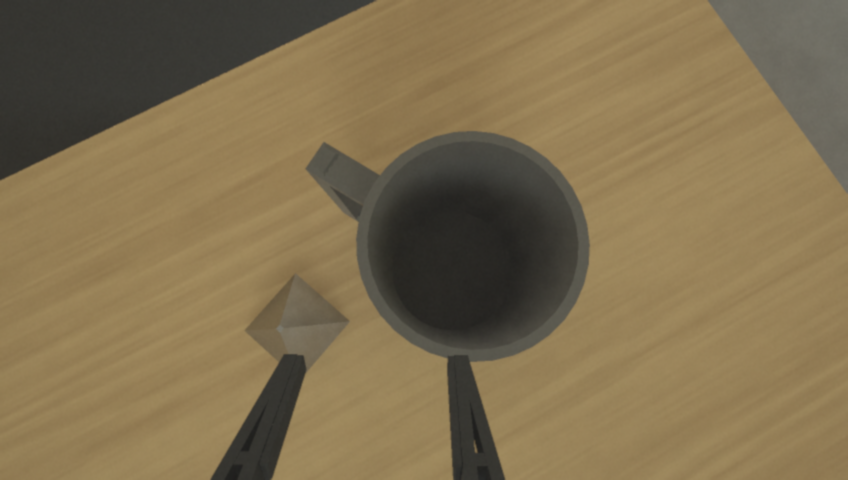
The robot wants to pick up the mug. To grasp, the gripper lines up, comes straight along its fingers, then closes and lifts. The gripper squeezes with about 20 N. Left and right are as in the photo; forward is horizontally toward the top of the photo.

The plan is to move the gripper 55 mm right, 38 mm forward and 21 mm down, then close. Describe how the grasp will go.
It's held firmly, and lifts cleanly.
